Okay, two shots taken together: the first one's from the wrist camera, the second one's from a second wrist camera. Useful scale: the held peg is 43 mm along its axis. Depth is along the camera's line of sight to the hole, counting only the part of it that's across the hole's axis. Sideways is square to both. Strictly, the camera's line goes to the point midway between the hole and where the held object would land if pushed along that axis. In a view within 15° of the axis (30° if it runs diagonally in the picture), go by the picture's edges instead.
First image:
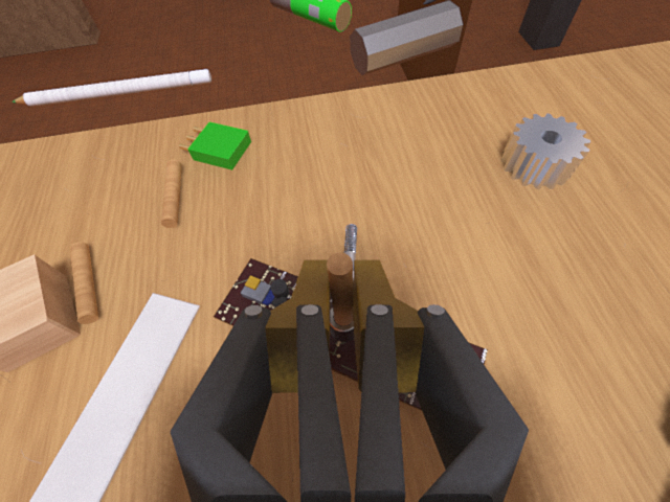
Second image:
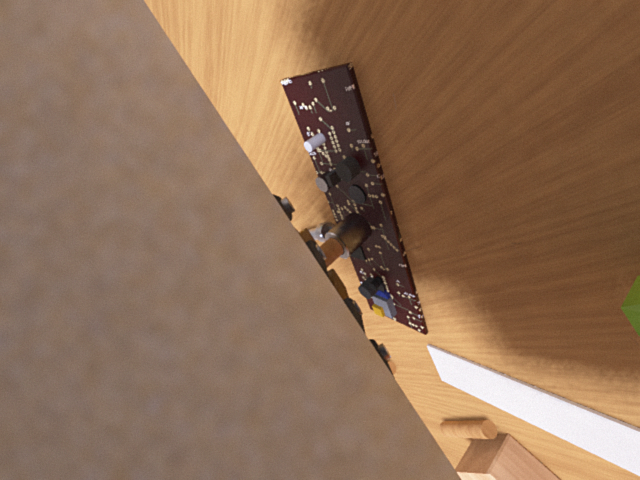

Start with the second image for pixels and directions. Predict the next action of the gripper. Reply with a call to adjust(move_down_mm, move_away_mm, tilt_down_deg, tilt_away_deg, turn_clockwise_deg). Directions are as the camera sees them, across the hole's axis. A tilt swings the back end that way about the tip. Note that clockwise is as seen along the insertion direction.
adjust(0.2, 0.0, 0, 0, 0)
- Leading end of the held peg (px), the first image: [343, 316]
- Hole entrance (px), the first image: [343, 316]
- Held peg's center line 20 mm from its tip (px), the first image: [342, 295]
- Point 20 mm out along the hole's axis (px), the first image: [341, 295]
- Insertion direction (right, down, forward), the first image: [0.05, 0.52, 0.85]
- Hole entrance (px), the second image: [336, 246]
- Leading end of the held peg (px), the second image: [335, 246]
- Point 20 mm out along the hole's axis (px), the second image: [298, 279]
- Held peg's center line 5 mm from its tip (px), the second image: [326, 254]
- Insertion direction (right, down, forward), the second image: [0.69, -0.58, 0.43]
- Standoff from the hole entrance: 0.2 mm
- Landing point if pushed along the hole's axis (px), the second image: [335, 245]
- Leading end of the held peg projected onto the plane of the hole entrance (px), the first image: [343, 316]
